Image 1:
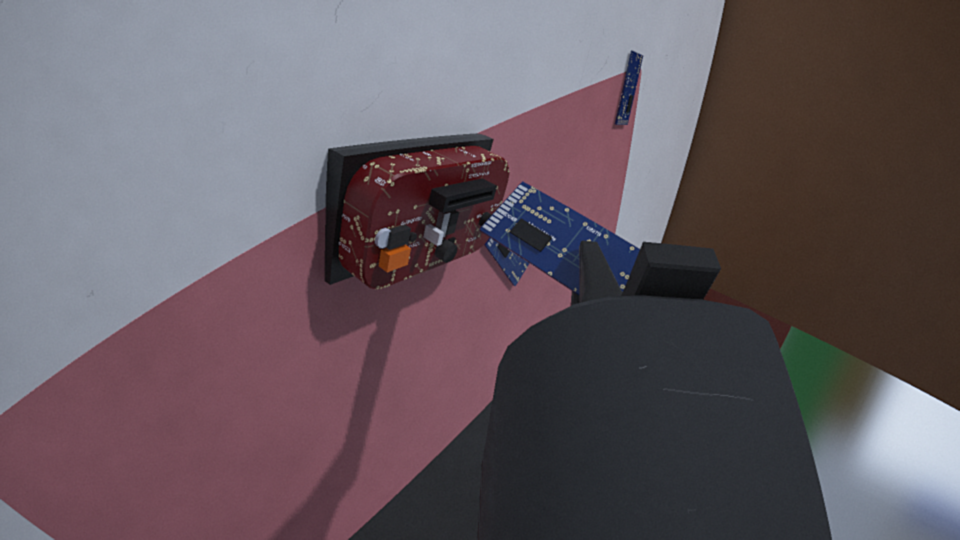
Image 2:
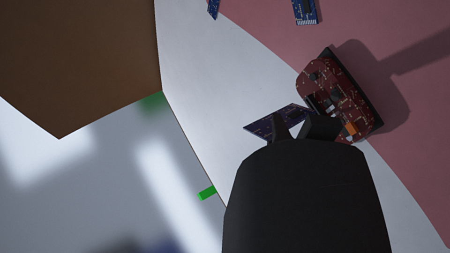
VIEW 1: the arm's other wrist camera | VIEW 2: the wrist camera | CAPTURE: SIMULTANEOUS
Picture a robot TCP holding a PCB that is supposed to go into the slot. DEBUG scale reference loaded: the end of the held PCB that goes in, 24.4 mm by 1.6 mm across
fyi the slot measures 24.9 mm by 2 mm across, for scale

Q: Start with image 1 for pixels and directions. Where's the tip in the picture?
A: (501, 205)

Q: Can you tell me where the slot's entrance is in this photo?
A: (471, 198)

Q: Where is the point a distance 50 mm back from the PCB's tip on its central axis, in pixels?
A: (621, 278)

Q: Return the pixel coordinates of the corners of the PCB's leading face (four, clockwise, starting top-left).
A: (522, 180), (522, 183), (480, 231), (479, 229)

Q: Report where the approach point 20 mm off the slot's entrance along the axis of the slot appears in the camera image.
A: (517, 223)

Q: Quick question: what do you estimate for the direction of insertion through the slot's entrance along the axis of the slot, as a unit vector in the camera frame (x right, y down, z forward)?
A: [-0.76, -0.48, 0.44]

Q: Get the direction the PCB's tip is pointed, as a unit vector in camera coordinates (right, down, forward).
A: [-0.74, -0.51, 0.43]

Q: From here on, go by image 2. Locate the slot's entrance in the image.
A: (314, 111)

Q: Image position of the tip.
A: (304, 107)

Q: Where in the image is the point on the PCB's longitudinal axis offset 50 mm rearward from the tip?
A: (260, 131)

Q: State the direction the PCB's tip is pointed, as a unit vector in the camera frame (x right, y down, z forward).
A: [0.80, -0.37, 0.46]

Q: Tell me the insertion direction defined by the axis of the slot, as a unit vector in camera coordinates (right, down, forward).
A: [0.82, -0.38, 0.43]

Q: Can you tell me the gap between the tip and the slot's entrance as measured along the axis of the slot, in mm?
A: 8 mm

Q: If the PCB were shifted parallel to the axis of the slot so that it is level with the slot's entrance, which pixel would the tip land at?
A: (310, 104)

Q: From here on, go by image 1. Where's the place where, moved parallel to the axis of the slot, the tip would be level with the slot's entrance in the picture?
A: (483, 196)

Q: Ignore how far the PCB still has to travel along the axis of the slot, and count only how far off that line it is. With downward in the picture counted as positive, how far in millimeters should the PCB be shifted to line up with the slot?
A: +3 mm

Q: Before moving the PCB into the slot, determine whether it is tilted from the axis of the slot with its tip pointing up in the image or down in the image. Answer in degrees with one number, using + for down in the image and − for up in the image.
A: -2.4

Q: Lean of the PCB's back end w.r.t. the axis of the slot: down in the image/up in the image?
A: Down

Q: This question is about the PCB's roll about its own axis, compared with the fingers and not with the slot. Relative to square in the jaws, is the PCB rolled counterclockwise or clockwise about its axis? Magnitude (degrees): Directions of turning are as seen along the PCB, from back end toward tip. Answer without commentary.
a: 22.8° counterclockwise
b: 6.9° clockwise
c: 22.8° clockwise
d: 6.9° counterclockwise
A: a

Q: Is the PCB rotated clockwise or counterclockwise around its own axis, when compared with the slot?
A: Counterclockwise

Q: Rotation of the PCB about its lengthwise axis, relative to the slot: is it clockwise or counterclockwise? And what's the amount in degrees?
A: Counterclockwise, 41.8°

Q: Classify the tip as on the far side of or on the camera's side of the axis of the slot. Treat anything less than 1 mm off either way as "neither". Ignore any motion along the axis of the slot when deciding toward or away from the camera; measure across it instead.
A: Far side

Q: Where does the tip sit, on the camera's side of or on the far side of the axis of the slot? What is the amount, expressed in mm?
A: Far side, 7 mm
